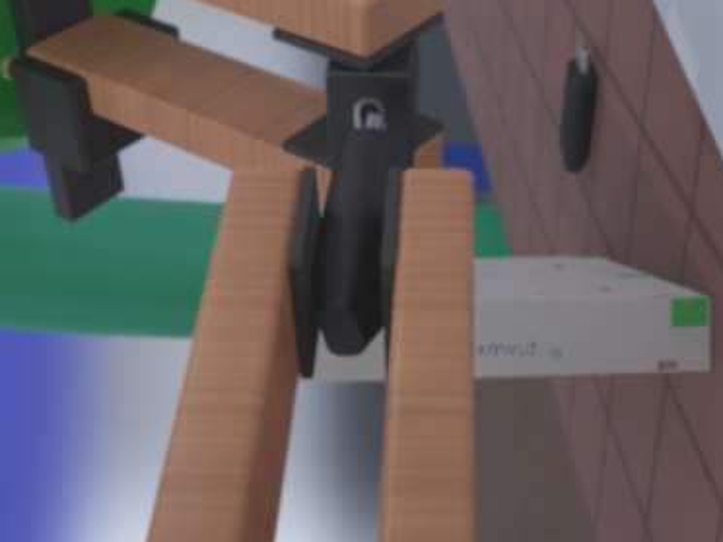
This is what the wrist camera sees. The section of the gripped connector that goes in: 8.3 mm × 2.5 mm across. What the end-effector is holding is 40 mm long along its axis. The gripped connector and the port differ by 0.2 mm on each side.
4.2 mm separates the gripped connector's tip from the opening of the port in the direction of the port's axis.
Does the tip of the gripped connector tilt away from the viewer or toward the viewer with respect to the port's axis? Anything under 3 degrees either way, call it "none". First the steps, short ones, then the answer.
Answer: If it were straight, the gripped connector would be seen about 32° from end-on
It's seen about 39° from end-on
Its back end leans 39 - 32 = 7° away from the viewer, so its tip points toward the viewer
=> toward
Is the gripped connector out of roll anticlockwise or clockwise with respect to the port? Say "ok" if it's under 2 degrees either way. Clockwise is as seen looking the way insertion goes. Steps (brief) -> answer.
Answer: Across its tip, its midline runs from [370, 135] to [386, 133]
Matched to the port, that would run from [370, 133] to [386, 134]
So it's rolled about 10° anticlockwise
=> anticlockwise
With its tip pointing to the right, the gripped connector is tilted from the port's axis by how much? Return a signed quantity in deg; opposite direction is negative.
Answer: 2
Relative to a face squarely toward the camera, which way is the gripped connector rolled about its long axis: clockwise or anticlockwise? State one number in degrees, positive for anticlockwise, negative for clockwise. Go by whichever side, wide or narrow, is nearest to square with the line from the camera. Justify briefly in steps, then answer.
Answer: Across its tip, its midline runs from [370, 135] to [386, 133]
Square to the camera, that would run from [370, 132] to [386, 135]
So it's rolled about 20° anticlockwise
=> 20
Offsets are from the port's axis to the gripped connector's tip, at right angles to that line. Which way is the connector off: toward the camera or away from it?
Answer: Toward the camera, 1.6 mm.
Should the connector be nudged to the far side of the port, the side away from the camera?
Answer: Yes
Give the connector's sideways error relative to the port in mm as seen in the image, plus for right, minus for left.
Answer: +1.4 mm
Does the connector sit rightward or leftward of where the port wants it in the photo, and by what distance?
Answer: Rightward, 1.4 mm
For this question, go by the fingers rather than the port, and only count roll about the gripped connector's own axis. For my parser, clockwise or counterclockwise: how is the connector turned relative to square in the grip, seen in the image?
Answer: counterclockwise
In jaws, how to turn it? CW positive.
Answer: +10°
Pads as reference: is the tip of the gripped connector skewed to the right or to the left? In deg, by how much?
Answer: right, 3 degrees
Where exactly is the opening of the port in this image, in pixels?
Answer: [369, 127]
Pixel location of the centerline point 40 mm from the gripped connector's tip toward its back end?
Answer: [341, 332]
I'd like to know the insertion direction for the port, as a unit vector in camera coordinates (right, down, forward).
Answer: [0.01, -0.58, 0.82]
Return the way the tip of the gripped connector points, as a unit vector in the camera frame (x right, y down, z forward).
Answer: [0.07, -0.67, 0.74]
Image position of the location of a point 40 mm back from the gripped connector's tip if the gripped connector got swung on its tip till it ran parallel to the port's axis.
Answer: [358, 304]
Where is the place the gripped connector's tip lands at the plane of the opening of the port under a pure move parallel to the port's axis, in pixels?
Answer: [380, 120]
